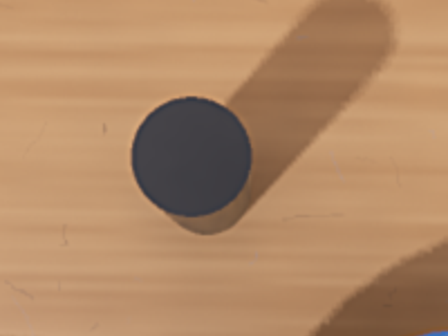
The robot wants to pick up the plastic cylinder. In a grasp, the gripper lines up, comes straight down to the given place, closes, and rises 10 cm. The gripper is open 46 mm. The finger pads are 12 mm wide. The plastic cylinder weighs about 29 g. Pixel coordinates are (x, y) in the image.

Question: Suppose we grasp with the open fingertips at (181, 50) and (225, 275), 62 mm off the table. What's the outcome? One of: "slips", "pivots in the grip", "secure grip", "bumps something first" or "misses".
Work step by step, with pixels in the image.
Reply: Way in: clear.
The fingers overlap it by 23 mm from their tips.
Width at the pads: 21 mm
Once gripped, the pads press on it head-on.
Weight: about 29 g
Center of mass: (200, 176), 2 mm horizontally from the middle of where it's gripped
The pads can hold that.
Answer: secure grip
